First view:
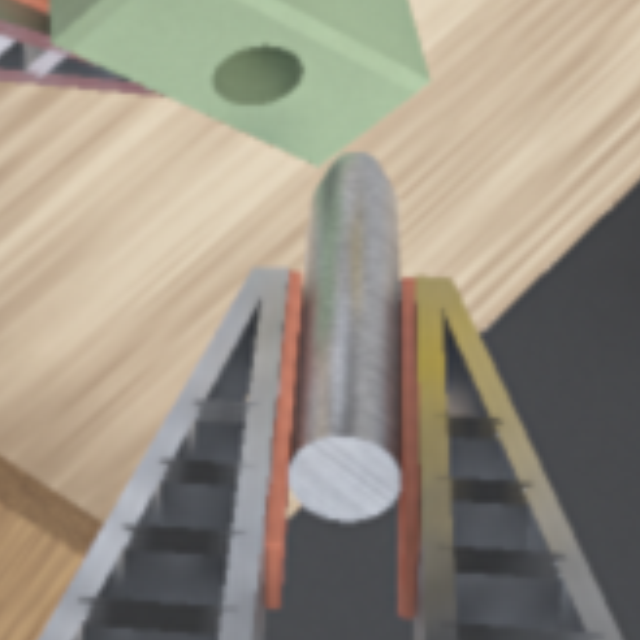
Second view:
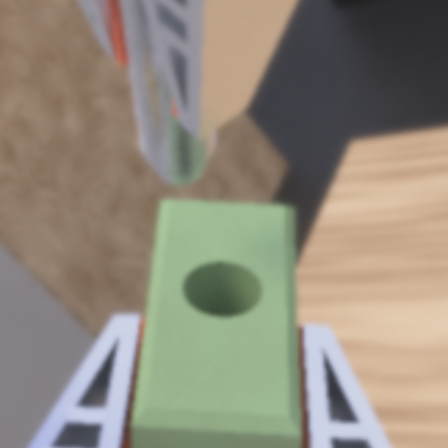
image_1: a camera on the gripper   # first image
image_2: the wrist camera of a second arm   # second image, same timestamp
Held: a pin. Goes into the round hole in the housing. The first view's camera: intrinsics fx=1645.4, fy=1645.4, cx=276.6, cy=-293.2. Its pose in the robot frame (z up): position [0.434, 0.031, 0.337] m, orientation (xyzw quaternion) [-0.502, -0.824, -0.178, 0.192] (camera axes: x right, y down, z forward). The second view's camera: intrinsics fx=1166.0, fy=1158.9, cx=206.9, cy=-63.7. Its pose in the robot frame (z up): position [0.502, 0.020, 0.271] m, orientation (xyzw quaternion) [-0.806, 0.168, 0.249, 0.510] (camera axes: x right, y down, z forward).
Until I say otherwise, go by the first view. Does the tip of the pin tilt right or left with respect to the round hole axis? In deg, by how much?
right, 10°
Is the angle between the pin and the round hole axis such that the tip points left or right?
right
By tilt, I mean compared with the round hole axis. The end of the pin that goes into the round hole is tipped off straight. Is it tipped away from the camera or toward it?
away
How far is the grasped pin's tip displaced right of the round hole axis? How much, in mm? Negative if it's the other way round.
8
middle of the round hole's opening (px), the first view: (258,76)
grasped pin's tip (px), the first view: (356,174)
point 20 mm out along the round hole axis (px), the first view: (285,234)
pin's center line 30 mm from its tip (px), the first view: (347,398)
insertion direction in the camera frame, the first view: [-0.14, -0.62, 0.77]
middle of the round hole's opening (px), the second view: (222,288)
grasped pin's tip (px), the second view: (180,166)
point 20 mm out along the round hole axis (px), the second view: (228,158)
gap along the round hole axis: 14 mm
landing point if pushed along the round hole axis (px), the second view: (178,255)
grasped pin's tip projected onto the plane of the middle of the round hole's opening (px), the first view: (332,65)
